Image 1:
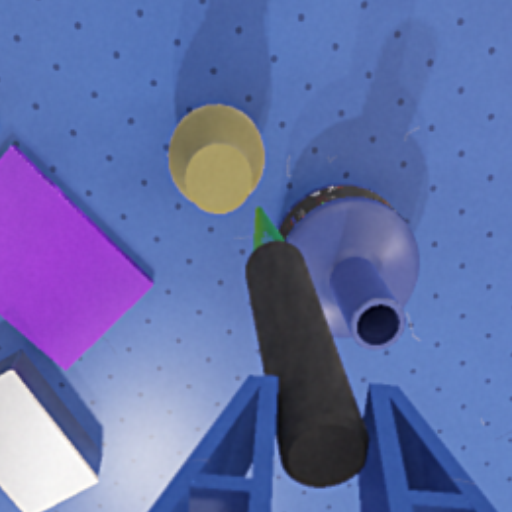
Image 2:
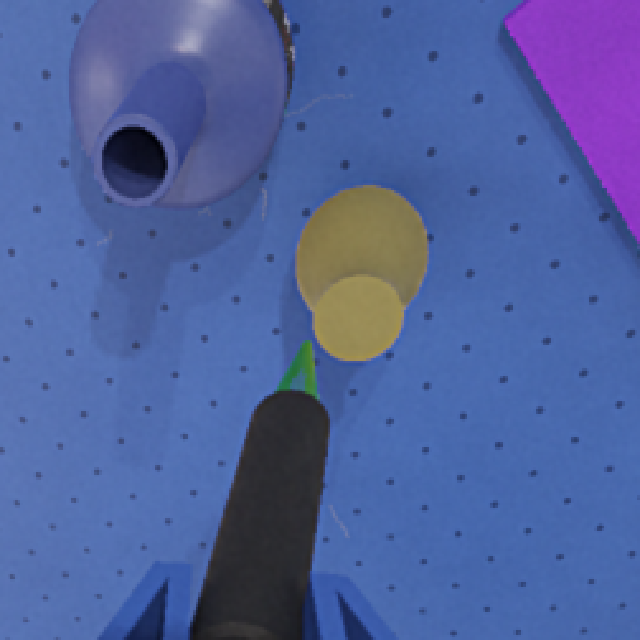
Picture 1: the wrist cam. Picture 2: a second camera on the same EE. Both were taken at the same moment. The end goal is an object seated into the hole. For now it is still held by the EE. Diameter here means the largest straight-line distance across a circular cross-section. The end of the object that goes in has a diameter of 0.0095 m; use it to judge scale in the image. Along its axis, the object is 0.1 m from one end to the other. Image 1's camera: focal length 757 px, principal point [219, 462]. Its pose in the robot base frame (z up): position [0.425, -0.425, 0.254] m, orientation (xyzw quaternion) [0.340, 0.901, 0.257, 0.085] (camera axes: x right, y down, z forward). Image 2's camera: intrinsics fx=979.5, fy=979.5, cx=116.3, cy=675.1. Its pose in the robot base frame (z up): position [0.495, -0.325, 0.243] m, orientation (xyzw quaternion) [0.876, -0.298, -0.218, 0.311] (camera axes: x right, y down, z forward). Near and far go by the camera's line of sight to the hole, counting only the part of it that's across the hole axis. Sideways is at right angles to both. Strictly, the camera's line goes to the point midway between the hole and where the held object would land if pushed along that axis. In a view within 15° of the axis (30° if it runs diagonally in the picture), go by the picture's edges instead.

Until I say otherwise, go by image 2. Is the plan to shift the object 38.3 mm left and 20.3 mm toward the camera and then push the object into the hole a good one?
Not yet. Swing the object's back end 3 degrees right and 5 degrees away from the camera, pivoting on its leading end. Then make that move, and slide it straight in.
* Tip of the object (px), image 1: [258, 210]
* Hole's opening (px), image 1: [378, 325]
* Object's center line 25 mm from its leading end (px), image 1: [269, 248]
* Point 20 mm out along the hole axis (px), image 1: [395, 356]
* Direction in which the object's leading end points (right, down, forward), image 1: [-0.05, -0.60, 0.80]
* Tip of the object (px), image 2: [307, 345]
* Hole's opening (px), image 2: [133, 163]
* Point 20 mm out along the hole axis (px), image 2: [109, 202]
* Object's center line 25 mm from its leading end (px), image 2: [295, 398]
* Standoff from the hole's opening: 0.2 mm
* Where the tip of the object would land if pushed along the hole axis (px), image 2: [307, 344]
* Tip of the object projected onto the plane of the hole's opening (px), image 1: [258, 210]
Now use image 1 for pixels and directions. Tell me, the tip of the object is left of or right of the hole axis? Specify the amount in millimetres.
14.9 mm left
